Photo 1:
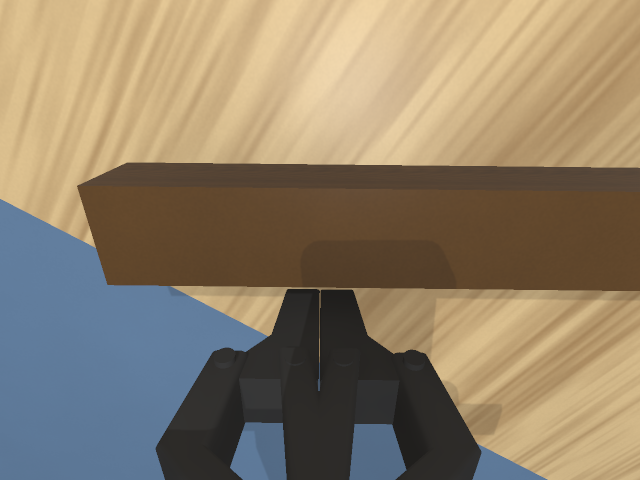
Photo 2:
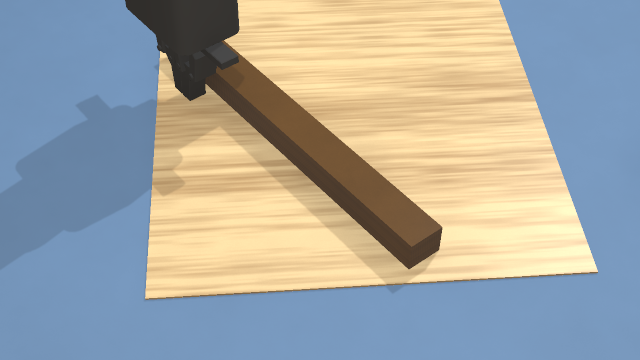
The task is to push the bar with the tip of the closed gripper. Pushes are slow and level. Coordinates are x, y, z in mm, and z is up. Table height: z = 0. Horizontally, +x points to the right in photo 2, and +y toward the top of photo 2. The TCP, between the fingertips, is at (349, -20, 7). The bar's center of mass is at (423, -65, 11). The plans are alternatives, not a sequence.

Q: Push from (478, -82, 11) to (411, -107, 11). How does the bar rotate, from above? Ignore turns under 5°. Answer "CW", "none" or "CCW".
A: CW

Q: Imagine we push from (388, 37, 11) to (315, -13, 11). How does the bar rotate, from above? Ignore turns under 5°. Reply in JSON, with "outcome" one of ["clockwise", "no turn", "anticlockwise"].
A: {"outcome": "anticlockwise"}

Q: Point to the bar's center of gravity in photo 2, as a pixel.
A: (291, 130)

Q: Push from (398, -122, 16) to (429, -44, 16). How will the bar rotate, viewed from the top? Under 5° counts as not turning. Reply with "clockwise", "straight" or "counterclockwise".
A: straight

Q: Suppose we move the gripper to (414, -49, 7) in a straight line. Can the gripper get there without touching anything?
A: No.

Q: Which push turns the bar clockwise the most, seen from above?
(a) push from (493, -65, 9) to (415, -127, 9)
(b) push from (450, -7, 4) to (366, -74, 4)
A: (a)
